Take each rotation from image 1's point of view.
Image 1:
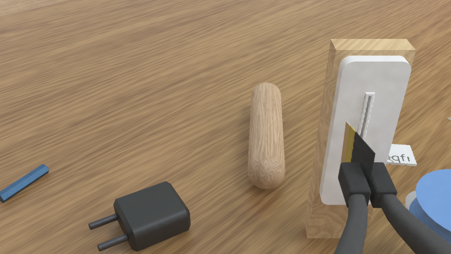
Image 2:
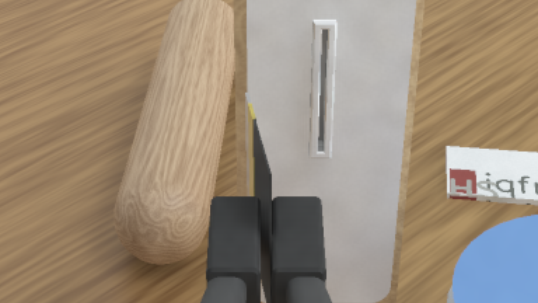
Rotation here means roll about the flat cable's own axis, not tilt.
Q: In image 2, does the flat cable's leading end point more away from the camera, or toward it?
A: Away

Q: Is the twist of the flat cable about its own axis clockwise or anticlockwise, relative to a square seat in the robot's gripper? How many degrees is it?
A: 1 degree anticlockwise
